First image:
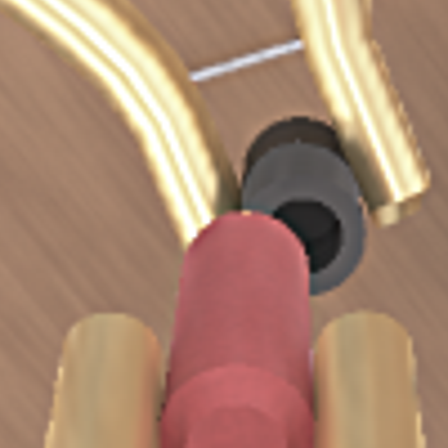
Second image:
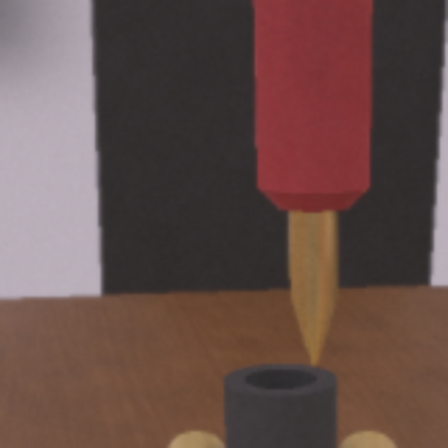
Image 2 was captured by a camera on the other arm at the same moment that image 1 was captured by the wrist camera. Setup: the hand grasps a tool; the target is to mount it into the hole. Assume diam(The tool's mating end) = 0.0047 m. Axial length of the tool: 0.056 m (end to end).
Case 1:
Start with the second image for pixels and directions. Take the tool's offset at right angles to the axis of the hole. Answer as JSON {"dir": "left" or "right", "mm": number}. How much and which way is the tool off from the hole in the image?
{"dir": "right", "mm": 4}
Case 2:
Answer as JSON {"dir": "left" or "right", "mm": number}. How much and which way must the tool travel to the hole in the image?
{"dir": "left", "mm": 4}
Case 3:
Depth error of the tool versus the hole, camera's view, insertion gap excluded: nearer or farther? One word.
nearer
